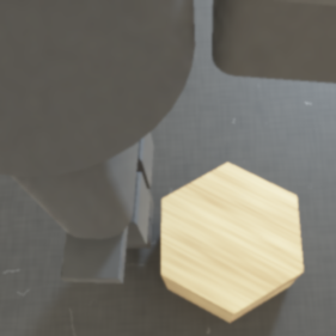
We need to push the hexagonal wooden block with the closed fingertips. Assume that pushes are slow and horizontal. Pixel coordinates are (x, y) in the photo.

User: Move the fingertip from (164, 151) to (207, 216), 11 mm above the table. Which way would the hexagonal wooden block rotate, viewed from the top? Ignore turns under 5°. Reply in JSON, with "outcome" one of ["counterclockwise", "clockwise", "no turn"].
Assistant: {"outcome": "no turn"}
